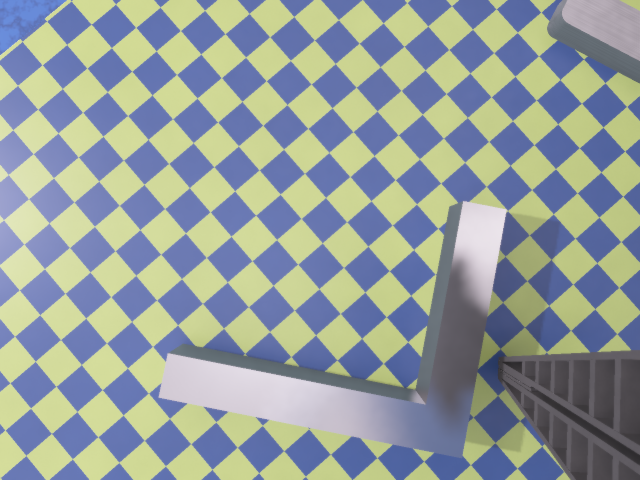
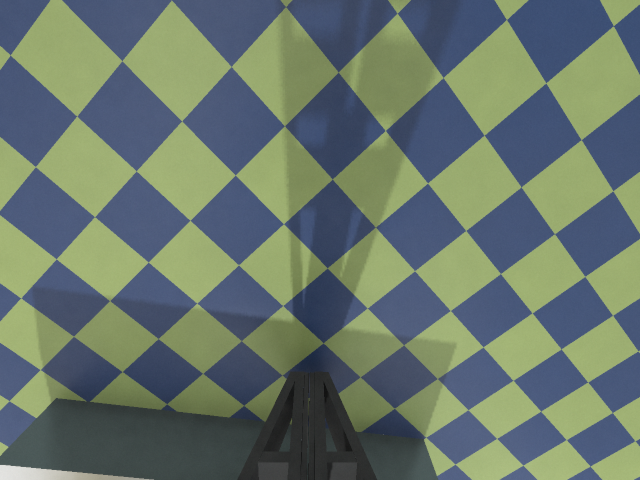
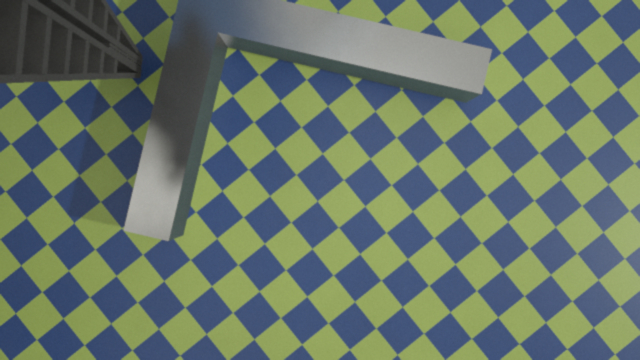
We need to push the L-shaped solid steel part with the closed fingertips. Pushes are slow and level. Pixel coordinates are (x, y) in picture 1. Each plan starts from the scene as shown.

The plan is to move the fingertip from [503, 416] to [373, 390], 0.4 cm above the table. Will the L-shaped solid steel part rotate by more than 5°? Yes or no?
Yes

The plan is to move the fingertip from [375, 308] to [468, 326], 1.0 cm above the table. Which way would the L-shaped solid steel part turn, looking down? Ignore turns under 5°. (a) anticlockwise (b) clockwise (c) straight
b

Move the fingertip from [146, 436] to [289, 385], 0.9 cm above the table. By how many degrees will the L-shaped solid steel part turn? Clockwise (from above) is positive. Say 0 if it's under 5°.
13

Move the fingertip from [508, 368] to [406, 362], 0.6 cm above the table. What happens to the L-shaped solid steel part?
It slides along with almost no turn.

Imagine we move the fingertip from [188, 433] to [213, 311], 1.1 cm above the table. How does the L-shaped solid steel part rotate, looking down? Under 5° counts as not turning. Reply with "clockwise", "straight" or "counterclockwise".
clockwise

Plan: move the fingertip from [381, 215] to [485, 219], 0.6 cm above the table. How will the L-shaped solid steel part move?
It slides, and turns clockwise by about 15° (seen from above).

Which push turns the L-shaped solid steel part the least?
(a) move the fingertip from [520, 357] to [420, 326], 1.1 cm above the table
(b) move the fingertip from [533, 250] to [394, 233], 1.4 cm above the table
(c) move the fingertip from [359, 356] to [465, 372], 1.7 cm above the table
(c)
